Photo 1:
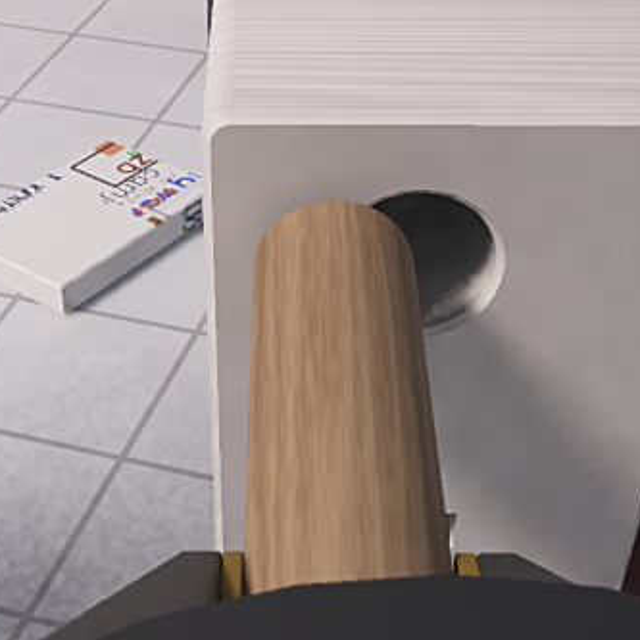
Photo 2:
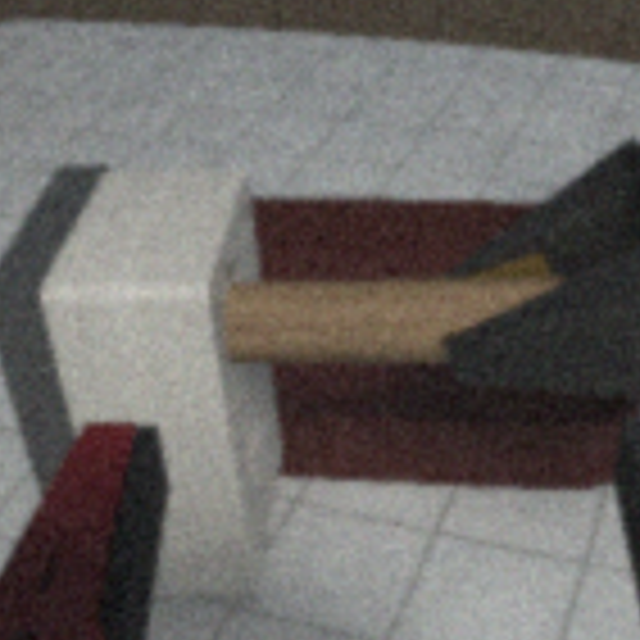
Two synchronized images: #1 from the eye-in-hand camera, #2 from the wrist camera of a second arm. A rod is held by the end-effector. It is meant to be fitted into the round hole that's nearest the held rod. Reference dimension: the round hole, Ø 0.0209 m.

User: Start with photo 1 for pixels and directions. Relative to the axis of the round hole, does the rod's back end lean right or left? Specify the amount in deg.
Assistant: 0 deg

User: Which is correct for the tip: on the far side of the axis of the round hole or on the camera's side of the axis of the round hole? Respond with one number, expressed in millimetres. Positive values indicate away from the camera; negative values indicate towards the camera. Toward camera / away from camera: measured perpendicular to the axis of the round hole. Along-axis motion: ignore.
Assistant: -1.7

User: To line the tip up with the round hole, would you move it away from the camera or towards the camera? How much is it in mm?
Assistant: 1.7 mm away
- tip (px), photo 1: (333, 271)
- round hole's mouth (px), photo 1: (415, 268)
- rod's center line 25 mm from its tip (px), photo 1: (339, 395)
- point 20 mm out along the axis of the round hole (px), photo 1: (427, 364)
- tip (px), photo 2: (232, 323)
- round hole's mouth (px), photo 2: (234, 301)
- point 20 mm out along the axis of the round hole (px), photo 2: (310, 300)
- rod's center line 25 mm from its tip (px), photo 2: (330, 322)
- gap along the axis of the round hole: 1.3 mm
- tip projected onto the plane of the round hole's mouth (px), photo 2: (227, 323)
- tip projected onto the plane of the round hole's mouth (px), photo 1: (332, 265)

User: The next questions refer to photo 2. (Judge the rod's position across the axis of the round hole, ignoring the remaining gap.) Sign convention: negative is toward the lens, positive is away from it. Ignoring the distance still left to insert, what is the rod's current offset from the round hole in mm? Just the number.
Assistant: -9.0

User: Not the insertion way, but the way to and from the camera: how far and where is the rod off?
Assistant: 9.0 mm too close to the camera
